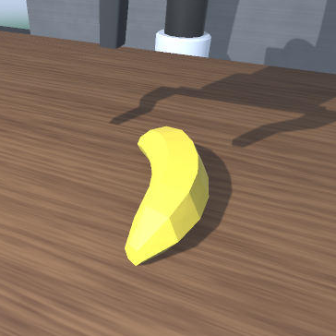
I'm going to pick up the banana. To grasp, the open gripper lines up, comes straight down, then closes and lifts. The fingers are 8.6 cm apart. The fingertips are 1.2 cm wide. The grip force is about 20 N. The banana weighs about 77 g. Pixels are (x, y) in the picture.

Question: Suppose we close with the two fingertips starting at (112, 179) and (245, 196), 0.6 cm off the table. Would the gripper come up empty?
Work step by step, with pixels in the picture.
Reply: Way in: clear.
The fingers overlap it by 2.5 cm from their tips.
Width at the pads: 3.6 cm
Once gripped, the pads press on it about 5° from head-on.
Weight: about 77 g
Center of mass: (170, 176), 0.5 cm horizontally from the middle of where it's gripped
The pads can hold that.
Answer: No.
